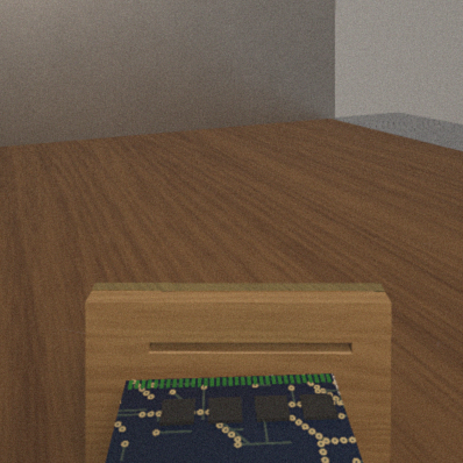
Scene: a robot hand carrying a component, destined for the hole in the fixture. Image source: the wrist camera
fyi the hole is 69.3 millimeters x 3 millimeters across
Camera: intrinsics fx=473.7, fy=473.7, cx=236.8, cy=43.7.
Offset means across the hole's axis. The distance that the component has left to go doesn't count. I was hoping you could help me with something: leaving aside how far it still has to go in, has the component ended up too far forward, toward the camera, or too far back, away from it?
back
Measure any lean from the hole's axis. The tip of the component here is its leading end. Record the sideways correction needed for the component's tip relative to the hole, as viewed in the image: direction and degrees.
Right, 3°
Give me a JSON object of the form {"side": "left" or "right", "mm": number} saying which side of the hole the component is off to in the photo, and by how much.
{"side": "left", "mm": 7}
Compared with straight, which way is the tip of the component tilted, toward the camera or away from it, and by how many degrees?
Toward the camera, 2°
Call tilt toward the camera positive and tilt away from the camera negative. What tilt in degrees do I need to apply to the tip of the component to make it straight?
-2°
